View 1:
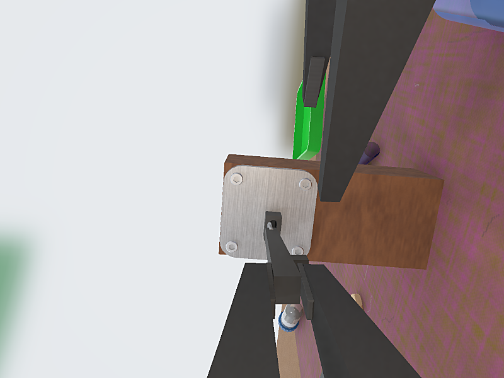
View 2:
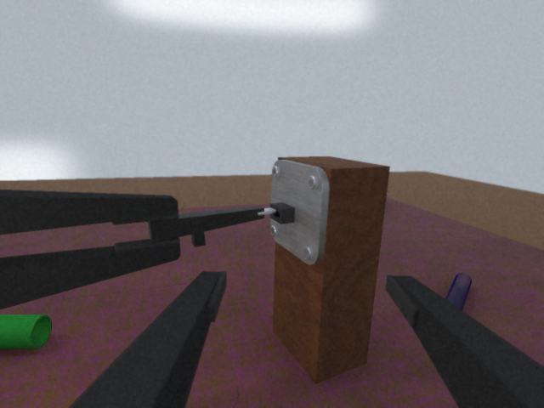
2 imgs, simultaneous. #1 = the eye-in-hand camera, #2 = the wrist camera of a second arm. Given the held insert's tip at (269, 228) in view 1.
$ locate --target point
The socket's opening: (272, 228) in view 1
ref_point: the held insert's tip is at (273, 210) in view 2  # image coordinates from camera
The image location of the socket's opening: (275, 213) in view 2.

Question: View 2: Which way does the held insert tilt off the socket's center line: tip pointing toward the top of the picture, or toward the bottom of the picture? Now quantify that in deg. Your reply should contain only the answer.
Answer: 2.7° up

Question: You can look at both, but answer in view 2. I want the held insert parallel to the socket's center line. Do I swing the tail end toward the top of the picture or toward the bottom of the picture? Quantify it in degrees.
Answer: 2.7° up

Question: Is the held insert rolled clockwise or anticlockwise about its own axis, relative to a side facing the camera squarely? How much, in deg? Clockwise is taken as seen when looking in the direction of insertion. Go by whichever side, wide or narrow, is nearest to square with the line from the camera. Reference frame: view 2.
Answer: Unclear from this view: somewhere between 39.0° clockwise and 4.0° clockwise. A closer look or another angle would help.

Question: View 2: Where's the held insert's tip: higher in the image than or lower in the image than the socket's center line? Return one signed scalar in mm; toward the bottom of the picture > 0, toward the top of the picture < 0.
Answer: -1

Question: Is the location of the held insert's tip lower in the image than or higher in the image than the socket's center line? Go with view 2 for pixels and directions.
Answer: higher

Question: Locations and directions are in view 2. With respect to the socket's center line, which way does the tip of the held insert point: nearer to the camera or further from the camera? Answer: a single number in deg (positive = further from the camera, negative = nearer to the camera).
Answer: -1.0

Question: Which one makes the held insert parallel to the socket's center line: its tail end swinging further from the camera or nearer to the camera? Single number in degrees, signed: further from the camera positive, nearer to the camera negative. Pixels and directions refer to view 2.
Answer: -1.0

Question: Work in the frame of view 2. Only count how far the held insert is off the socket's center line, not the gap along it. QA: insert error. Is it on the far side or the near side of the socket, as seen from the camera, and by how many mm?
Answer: Near side, 1 mm

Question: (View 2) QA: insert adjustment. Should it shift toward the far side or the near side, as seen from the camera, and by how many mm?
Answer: Far side, 1 mm

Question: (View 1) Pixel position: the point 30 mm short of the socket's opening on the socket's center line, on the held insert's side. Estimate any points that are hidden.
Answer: (278, 258)

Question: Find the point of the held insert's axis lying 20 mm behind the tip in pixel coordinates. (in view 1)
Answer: (274, 248)

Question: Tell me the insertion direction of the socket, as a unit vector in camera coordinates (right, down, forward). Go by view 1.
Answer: [0.00, -0.22, 0.98]

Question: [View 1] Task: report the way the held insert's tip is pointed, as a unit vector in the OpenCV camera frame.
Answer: [-0.05, -0.23, 0.97]

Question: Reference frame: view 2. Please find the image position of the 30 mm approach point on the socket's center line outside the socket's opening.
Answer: (206, 221)

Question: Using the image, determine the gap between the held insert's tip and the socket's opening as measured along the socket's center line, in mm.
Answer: 1

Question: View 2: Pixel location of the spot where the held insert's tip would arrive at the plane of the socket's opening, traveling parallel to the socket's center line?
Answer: (275, 210)

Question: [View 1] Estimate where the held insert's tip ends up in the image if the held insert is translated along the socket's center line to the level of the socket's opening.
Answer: (269, 227)
